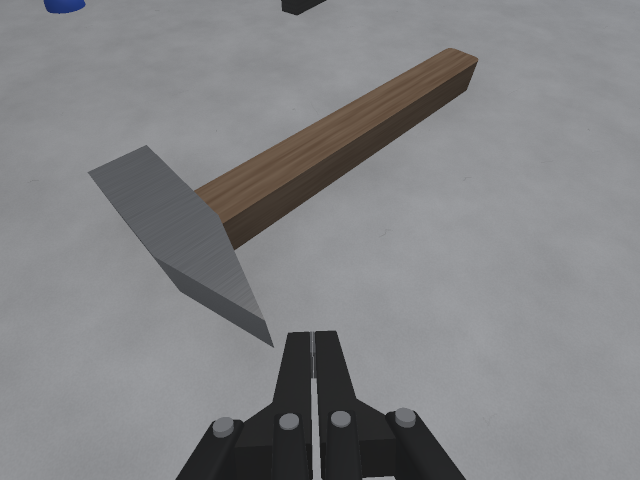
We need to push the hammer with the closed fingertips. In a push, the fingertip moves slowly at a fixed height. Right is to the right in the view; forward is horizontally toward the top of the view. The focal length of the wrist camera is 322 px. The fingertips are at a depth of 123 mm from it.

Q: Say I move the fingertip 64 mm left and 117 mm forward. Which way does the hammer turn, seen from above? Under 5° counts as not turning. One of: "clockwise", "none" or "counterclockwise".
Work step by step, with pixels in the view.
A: The push goes from (312, 343) to (207, 146).
In the view, it goes mostly up.
The center of mass is at (204, 215).
The push's line passes right of the center of mass.
Pushing up, right of the center of mass, turns it counterclockwise.
Answer: counterclockwise
